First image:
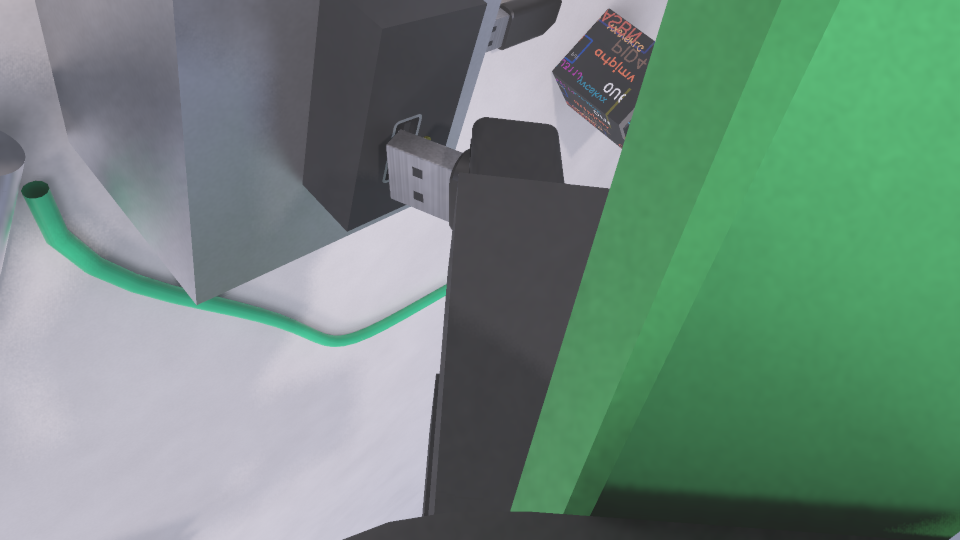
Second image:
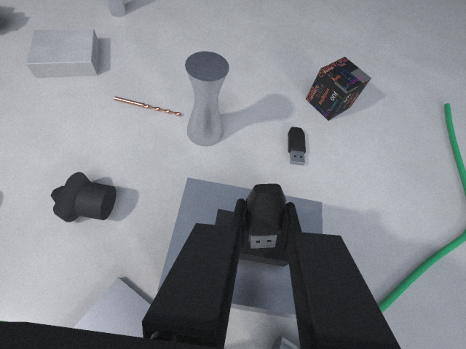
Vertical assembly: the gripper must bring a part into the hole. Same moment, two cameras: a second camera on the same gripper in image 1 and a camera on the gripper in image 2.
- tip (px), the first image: (394, 164)
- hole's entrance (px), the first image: (401, 149)
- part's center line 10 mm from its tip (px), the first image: (448, 185)
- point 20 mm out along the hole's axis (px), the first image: (481, 225)
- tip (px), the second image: (262, 244)
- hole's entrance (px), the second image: (262, 238)
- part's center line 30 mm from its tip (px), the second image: (266, 202)
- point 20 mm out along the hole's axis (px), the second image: (271, 226)
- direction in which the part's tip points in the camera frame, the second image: [0.02, 0.74, 0.67]
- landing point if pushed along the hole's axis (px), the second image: (261, 245)
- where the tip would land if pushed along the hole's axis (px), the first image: (385, 155)
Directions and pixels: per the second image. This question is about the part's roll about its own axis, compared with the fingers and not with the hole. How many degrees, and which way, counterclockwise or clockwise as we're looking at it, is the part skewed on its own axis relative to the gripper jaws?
9 degrees counterclockwise
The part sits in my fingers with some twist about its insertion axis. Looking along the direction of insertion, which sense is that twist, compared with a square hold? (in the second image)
Counterclockwise
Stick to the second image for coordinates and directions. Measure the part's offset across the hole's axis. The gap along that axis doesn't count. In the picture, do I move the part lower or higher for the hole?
Move it higher in the picture.
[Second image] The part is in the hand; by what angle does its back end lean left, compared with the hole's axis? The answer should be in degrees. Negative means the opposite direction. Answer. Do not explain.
7
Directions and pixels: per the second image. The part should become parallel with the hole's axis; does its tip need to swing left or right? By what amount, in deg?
left, 7°
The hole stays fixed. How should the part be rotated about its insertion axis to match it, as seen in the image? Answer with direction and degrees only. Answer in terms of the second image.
clockwise 10 degrees
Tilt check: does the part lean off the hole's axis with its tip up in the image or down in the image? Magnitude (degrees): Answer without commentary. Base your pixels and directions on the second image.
down, 20°
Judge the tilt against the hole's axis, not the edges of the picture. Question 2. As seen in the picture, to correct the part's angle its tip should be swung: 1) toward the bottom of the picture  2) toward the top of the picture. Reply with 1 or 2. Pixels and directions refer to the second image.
2
